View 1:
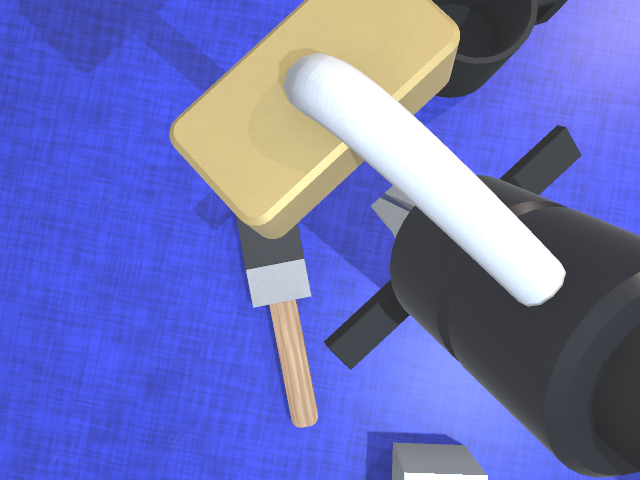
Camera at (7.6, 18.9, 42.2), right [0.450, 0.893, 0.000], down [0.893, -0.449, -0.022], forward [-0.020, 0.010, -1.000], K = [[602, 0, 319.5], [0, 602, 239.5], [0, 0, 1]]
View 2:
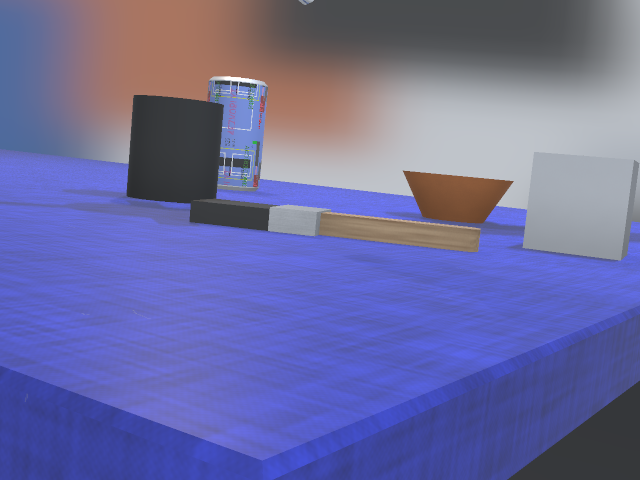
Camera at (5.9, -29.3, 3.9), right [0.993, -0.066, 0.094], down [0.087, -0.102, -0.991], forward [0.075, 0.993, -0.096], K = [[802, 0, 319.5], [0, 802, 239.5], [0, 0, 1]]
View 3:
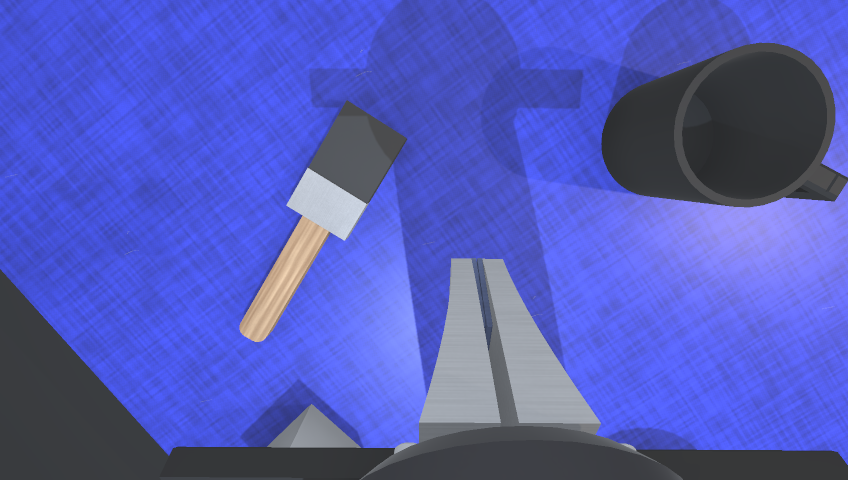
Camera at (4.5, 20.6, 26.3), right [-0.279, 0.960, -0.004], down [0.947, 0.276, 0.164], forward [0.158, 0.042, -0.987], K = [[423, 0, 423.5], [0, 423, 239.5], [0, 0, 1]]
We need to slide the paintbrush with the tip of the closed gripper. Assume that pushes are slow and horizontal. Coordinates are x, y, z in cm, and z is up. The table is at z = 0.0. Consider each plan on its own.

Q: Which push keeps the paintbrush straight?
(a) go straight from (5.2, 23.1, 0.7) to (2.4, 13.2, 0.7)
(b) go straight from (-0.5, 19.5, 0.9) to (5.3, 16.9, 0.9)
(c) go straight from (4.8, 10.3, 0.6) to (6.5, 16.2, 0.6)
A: (b)
